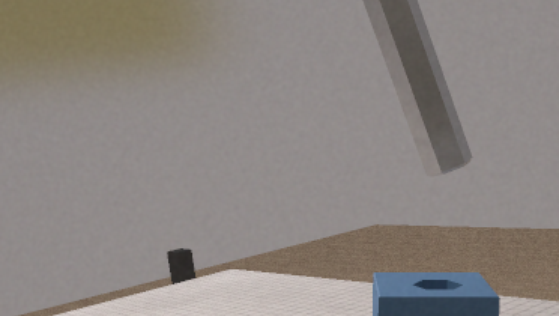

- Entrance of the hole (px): [437, 284]
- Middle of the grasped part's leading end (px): [450, 169]
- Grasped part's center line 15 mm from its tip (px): [421, 87]
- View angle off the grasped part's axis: 83°
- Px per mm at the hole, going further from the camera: 1.3
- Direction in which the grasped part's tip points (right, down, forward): [0.37, 0.91, 0.20]
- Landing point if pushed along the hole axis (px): [446, 280]
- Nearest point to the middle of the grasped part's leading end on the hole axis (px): [441, 171]

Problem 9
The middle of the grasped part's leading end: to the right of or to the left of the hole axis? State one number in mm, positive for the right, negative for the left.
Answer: 1.6

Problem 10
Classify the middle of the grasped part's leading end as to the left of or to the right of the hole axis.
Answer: Right

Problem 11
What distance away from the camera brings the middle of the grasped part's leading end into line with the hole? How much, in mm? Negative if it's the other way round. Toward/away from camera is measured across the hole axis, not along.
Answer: -3.9

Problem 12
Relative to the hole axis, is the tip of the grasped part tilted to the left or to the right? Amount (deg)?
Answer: 21° right

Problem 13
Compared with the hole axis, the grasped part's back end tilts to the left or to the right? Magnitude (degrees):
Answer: 21° left
